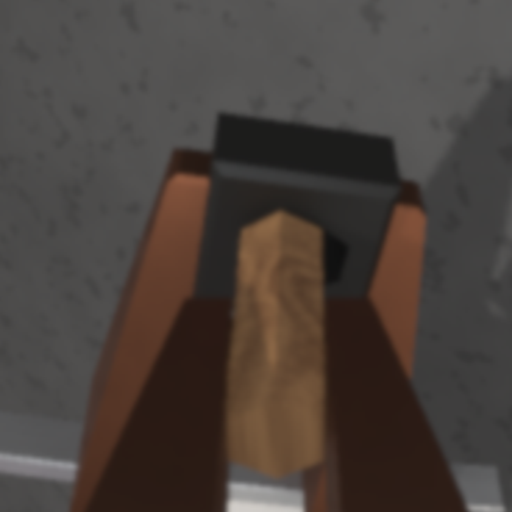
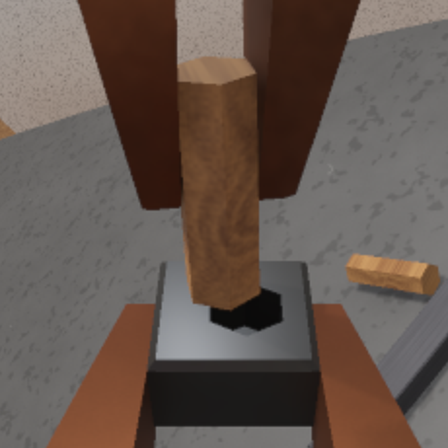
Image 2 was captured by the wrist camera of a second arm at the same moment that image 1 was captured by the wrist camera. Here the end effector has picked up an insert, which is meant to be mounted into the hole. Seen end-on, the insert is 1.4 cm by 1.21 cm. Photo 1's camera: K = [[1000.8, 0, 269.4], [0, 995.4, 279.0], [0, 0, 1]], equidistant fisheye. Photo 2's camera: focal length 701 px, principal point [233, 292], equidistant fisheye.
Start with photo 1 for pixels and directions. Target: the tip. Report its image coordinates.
[282, 248]
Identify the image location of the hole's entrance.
[304, 258]
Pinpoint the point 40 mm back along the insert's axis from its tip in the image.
[275, 435]
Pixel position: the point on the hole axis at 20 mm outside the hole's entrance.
[307, 346]
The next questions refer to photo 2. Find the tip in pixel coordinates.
[222, 286]
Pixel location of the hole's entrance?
[246, 307]
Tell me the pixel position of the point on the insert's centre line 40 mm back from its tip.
[212, 76]
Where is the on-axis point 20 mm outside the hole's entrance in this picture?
[247, 214]
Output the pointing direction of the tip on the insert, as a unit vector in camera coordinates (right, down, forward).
[0.03, 0.80, 0.60]
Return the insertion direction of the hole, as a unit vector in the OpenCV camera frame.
[0.00, 0.77, 0.64]
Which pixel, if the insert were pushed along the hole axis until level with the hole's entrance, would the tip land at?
[222, 296]
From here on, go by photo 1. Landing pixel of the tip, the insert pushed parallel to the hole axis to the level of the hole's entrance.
[282, 239]
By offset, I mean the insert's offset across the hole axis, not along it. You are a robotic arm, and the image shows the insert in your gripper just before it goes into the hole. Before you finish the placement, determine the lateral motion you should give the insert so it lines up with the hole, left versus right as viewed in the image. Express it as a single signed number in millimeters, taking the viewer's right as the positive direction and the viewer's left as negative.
+3.5 mm
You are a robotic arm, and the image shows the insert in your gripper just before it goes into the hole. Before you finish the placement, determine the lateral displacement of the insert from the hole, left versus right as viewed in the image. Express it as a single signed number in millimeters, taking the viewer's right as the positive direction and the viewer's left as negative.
-3.5 mm
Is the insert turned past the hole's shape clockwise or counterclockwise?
counterclockwise
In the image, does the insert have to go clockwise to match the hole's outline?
Yes.
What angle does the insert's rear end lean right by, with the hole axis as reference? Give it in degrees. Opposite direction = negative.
-1
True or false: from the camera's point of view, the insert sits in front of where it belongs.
True
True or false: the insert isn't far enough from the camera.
True
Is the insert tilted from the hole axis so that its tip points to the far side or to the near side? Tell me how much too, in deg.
far side, 3 degrees
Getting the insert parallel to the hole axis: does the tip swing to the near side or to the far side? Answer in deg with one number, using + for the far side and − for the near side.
-3
